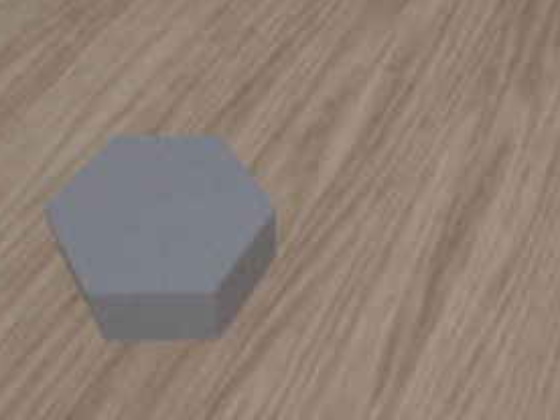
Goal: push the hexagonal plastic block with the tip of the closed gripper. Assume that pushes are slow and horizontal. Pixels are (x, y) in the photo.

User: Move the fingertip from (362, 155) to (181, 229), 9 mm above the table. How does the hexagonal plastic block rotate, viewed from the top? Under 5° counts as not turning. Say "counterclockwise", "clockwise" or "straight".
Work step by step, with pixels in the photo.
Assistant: In the photo, it goes mostly left.
The center of mass is at (165, 234).
The push's line passes through the center of mass.
Pushing left, through the center of mass, slides it with almost no turn.
Answer: straight
